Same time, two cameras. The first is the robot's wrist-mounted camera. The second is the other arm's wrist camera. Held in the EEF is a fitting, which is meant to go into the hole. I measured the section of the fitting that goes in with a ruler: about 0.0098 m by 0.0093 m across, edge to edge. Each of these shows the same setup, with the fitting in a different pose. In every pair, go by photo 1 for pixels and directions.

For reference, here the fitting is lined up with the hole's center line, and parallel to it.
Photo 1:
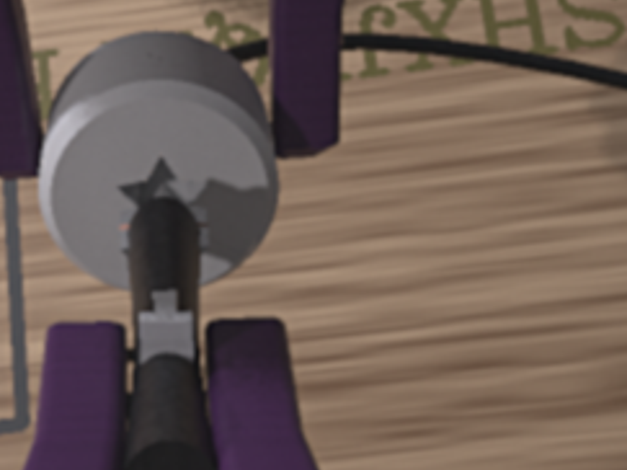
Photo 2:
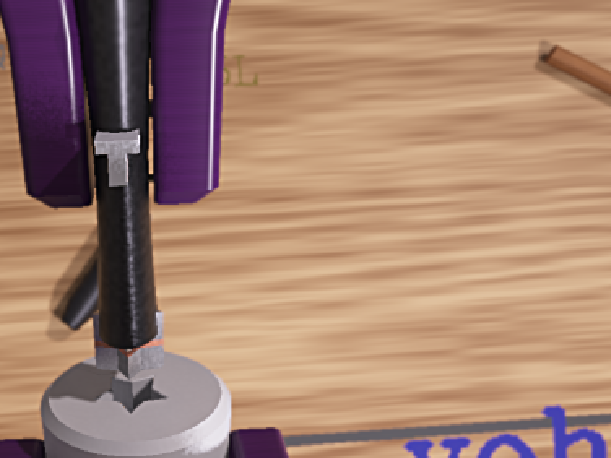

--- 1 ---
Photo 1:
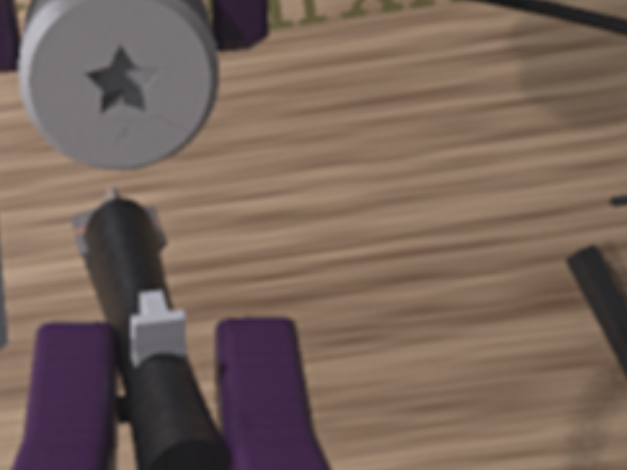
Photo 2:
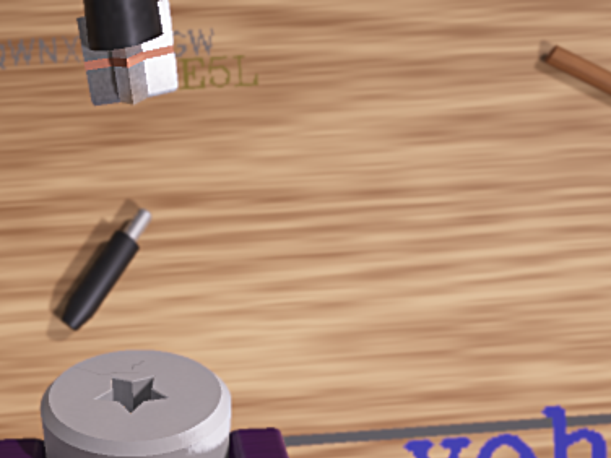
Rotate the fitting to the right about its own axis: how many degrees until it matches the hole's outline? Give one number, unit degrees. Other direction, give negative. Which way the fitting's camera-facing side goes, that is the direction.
0
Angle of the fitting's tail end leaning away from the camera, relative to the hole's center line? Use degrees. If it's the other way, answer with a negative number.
0
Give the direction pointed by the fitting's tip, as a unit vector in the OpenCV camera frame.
[-0.16, -0.63, 0.76]

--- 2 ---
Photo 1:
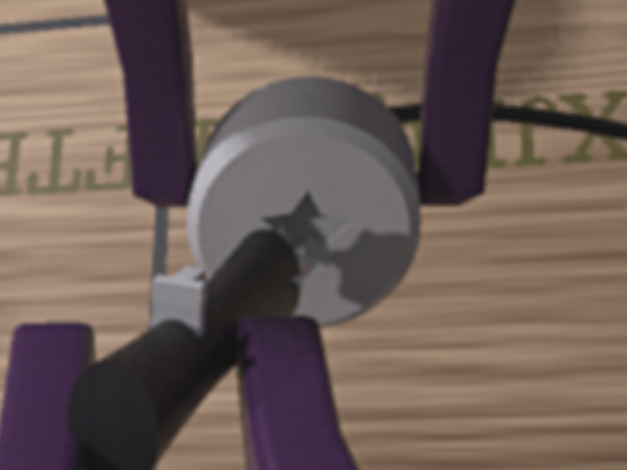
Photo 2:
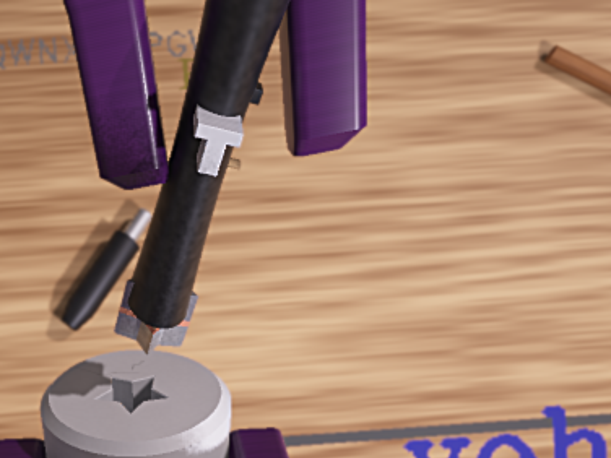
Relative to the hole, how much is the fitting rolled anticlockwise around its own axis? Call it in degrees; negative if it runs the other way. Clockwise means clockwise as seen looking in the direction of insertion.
0
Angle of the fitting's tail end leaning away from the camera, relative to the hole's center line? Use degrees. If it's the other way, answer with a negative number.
-8
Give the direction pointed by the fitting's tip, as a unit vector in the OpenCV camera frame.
[0.40, -0.40, 0.82]
